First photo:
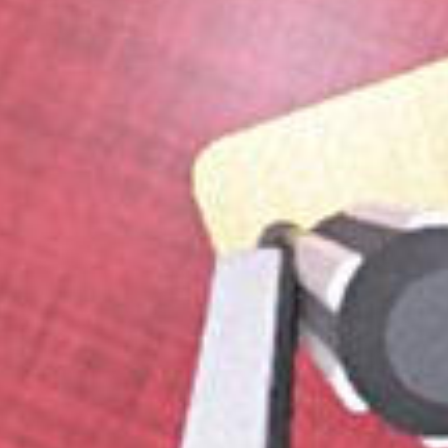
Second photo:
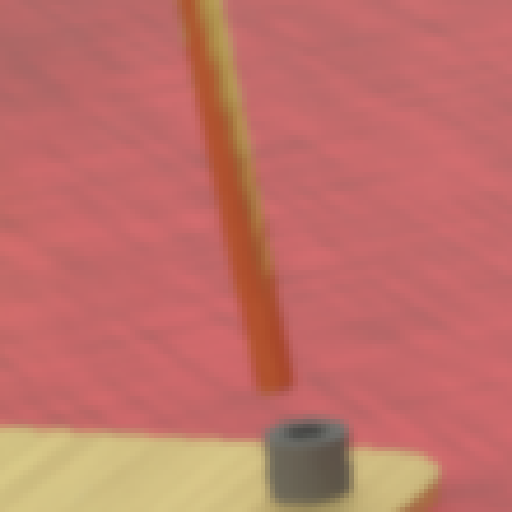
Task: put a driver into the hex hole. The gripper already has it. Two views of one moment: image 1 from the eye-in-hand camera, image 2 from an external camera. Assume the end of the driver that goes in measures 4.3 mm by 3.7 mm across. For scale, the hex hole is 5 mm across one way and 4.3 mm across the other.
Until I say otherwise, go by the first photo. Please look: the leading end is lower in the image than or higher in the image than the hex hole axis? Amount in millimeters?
1.7 mm higher

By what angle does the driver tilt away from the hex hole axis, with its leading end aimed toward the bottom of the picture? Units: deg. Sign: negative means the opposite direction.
4

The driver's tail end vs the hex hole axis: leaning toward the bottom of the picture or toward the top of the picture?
up

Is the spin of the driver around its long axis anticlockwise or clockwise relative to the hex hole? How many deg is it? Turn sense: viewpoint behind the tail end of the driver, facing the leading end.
Unclear from this view: probably between 45 degrees clockwise and 11 degrees clockwise. I'd look again from closer, or from another side.

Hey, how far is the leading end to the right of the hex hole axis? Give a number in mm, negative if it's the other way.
1.8

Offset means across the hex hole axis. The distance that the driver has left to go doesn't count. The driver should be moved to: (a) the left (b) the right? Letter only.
a

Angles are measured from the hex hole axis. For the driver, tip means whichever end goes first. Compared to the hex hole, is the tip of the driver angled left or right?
Left.

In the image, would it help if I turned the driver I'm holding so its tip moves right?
Yes
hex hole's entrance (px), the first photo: [282, 249]
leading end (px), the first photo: [293, 241]
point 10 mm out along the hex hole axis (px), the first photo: [281, 257]
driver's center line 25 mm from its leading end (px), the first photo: [308, 250]
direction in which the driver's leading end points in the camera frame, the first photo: [-0.14, -0.04, 0.99]
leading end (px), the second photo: [276, 388]
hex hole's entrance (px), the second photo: [306, 431]
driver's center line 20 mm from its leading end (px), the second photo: [236, 191]
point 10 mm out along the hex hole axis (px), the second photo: [297, 332]
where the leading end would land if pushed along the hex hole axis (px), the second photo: [279, 433]
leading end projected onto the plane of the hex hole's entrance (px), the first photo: [294, 238]
